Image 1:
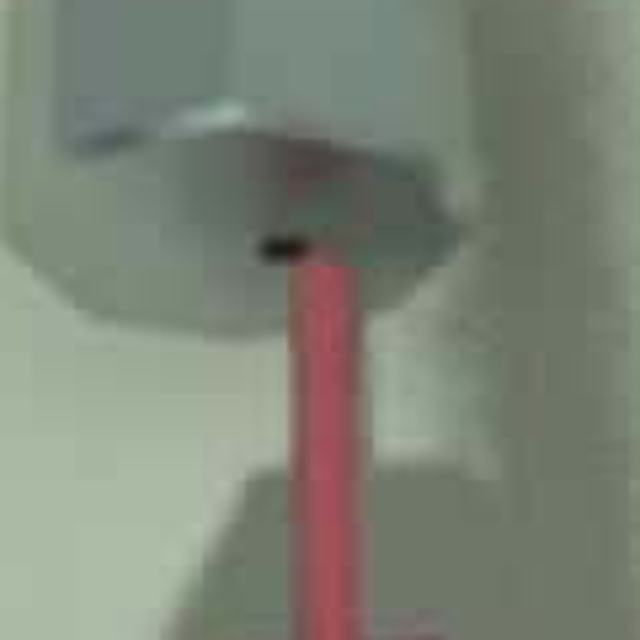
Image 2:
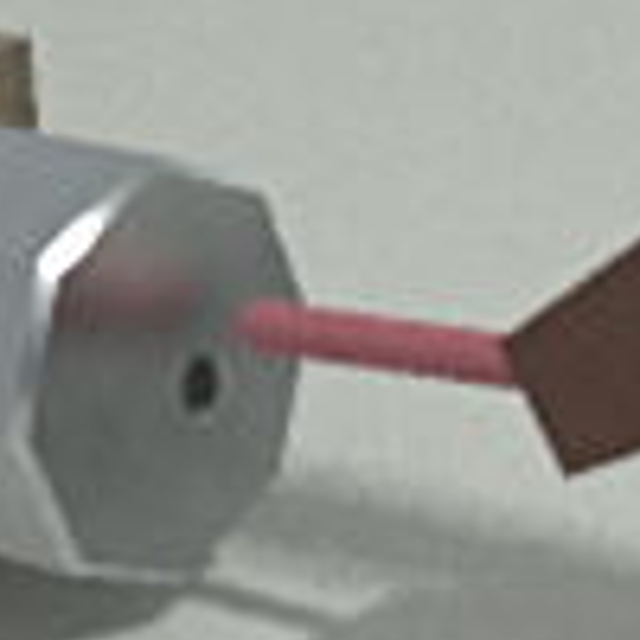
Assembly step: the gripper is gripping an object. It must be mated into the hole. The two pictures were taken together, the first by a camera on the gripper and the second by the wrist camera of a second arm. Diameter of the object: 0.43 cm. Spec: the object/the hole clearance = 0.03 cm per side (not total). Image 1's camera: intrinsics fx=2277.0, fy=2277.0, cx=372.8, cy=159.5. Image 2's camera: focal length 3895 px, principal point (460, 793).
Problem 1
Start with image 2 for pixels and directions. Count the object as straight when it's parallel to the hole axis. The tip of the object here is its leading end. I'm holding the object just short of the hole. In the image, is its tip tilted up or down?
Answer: Down

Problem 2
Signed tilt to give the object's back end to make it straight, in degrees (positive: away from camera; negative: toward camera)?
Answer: +2°

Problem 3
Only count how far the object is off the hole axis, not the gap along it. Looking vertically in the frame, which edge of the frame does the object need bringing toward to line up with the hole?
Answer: The bottom edge

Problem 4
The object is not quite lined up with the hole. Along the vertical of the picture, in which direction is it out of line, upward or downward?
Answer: Upward
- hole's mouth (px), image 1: (286, 253)
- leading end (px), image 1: (317, 256)
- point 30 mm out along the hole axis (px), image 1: (297, 636)
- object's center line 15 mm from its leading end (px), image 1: (321, 439)
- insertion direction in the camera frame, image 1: [-0.05, -0.86, 0.51]
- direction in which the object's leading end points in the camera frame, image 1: [-0.03, -0.83, 0.56]
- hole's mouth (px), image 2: (204, 385)
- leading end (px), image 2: (246, 324)
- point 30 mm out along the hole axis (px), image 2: (498, 453)
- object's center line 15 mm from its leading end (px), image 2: (388, 344)
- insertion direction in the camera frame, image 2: [-0.79, -0.23, 0.57]
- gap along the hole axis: 3.0 mm
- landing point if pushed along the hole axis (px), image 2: (218, 318)
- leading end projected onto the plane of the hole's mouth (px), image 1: (316, 220)

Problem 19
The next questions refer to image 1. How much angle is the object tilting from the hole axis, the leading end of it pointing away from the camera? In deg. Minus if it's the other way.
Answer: 4

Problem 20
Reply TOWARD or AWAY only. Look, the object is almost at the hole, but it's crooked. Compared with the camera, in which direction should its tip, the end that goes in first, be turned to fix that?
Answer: TOWARD
